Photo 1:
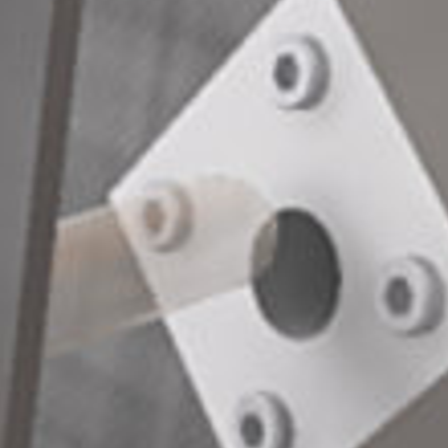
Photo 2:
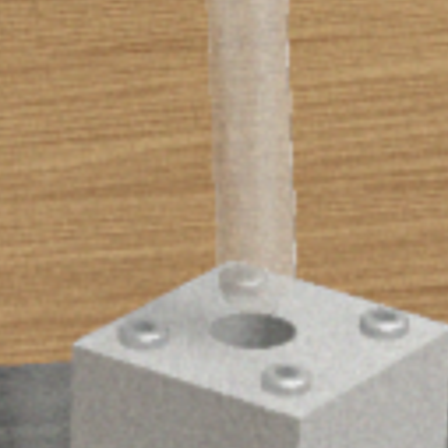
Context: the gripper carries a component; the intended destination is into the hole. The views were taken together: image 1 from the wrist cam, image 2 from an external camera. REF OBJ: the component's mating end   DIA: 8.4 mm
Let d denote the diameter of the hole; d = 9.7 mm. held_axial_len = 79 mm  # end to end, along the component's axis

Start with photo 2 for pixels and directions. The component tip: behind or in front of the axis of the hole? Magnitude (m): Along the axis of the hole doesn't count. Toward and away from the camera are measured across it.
In front, 0.0045 m

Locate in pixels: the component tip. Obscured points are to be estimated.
(258, 314)

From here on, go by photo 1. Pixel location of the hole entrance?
(294, 274)

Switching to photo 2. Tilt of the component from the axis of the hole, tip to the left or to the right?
Right

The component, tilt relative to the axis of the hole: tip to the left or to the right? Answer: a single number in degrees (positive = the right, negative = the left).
4.2

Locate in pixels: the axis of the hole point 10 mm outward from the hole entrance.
(255, 245)

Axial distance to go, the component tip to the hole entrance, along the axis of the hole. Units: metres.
0.0039 m

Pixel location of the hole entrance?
(252, 330)

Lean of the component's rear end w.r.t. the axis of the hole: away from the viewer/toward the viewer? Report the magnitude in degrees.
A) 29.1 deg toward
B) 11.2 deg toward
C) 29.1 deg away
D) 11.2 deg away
D

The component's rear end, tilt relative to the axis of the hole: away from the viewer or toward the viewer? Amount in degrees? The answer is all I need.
Away, 11.2 deg

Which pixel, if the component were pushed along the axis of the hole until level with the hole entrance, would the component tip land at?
(257, 347)

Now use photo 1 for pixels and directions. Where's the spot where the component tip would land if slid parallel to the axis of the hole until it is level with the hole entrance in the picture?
(303, 213)

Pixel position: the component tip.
(260, 217)

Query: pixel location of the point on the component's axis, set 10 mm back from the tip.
(149, 255)

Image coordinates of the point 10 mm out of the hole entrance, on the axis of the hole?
(182, 284)
